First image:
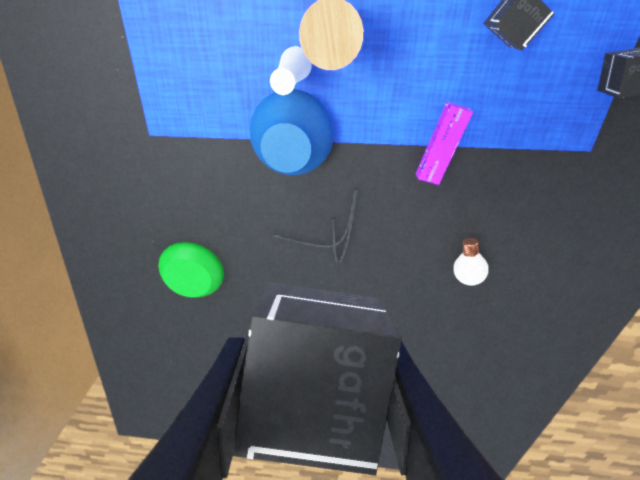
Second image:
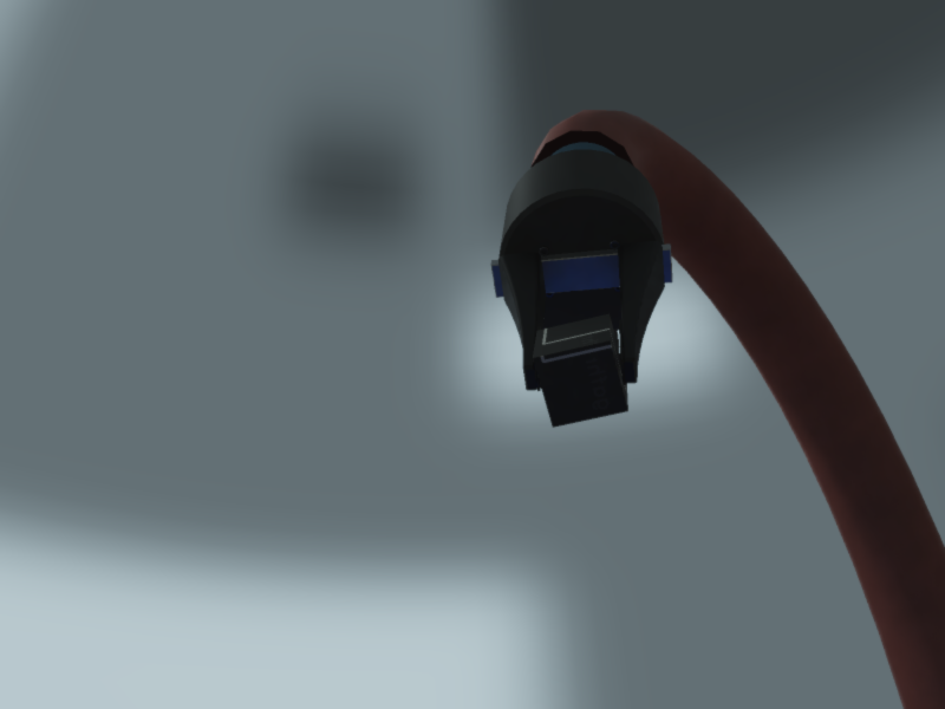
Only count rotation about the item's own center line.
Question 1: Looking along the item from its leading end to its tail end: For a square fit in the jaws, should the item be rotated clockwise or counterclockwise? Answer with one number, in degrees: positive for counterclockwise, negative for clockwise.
-9
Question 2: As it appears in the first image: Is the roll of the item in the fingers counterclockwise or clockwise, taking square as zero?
Clockwise
